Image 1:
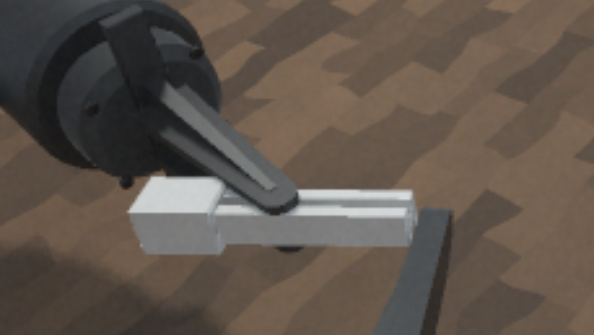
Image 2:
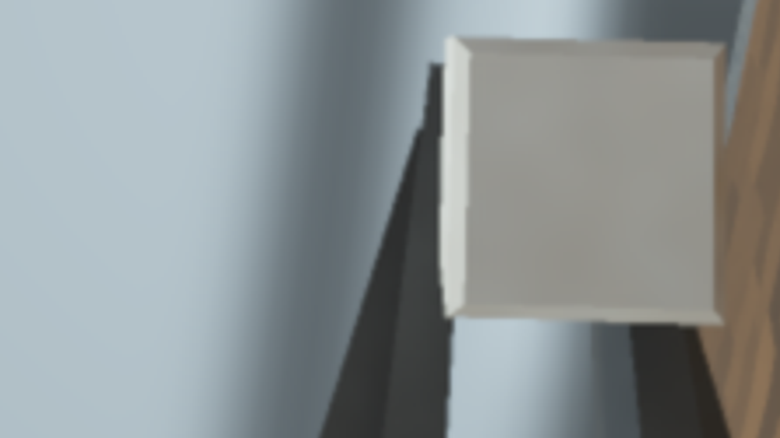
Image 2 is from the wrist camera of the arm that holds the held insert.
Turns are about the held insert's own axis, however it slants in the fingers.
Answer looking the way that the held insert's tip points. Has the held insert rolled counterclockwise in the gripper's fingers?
Yes
